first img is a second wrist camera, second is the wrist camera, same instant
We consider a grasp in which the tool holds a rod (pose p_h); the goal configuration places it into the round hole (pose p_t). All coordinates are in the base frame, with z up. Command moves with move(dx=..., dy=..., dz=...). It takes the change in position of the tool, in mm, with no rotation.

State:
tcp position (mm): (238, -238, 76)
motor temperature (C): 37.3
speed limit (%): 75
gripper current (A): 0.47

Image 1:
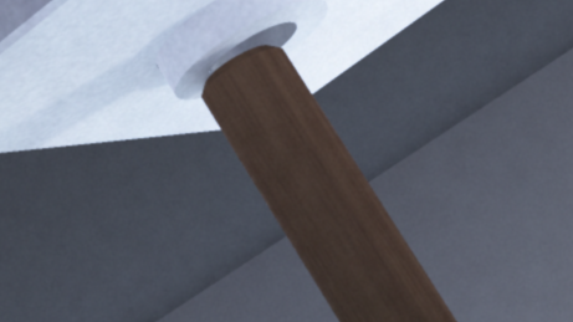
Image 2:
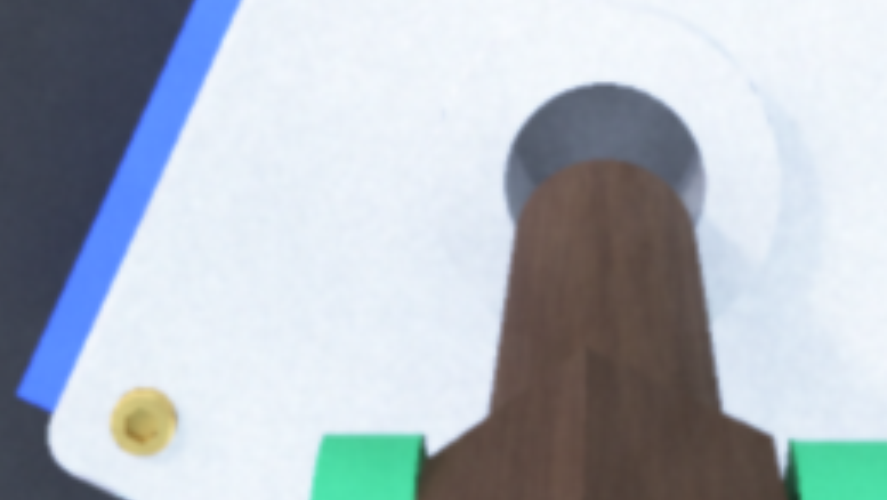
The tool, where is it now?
(238, -238, 76)
